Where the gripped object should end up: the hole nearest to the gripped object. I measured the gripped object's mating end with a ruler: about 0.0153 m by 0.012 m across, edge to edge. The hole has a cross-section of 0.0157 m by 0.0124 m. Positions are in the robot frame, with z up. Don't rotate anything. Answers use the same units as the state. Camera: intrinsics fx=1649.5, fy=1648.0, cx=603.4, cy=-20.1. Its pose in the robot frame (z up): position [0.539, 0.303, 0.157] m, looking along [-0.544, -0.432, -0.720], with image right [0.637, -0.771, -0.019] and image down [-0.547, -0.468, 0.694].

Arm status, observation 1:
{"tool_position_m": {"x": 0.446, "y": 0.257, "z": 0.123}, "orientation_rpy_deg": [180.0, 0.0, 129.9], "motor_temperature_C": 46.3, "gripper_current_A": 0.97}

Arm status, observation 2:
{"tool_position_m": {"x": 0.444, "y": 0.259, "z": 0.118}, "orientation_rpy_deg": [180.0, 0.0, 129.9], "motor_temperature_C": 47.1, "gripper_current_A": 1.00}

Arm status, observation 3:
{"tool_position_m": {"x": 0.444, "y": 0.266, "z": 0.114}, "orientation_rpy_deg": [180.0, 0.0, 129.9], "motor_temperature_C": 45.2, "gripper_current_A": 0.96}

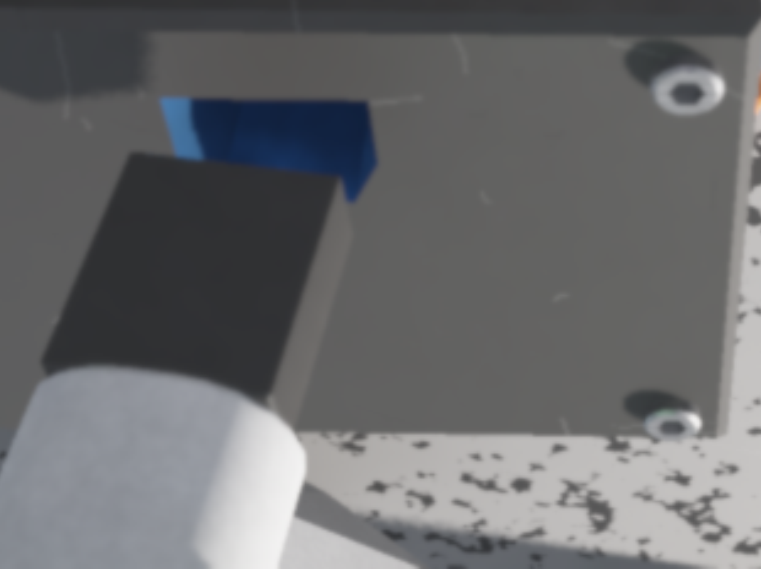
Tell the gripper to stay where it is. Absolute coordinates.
{"x": 0.444, "y": 0.266, "z": 0.114}
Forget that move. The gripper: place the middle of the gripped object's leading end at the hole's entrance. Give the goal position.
{"x": 0.442, "y": 0.264, "z": 0.106}
